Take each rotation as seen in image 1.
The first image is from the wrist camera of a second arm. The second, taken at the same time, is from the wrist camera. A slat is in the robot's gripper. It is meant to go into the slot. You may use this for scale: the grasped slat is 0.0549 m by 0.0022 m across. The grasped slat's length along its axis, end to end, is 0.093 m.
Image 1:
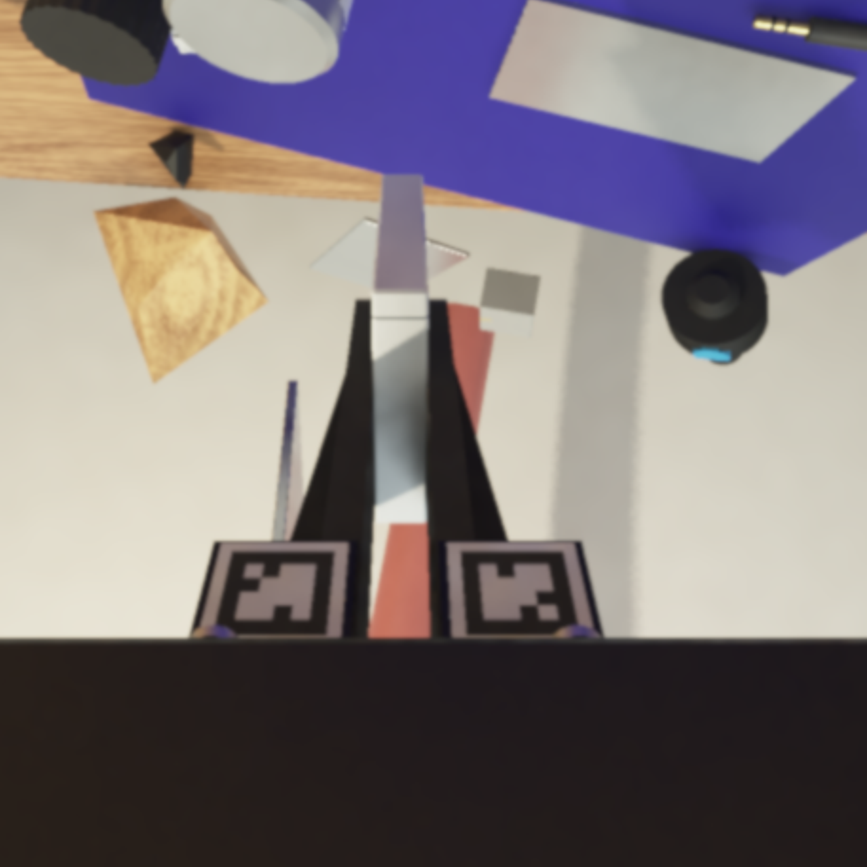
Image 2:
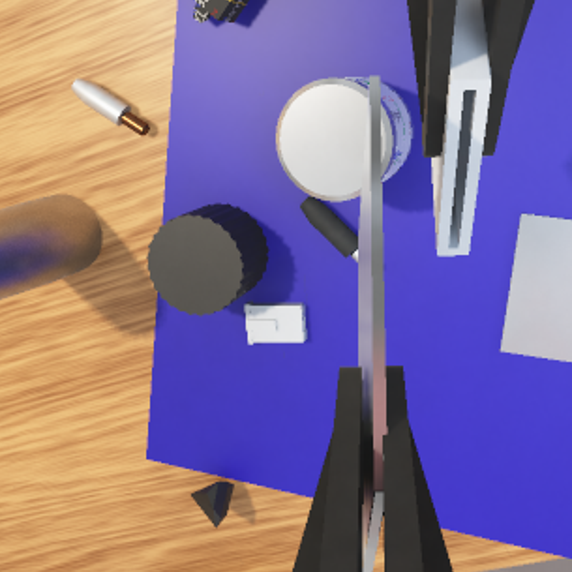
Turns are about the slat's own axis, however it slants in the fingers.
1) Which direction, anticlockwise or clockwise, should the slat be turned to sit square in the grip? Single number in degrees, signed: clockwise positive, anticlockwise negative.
4
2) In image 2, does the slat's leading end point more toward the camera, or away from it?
Away
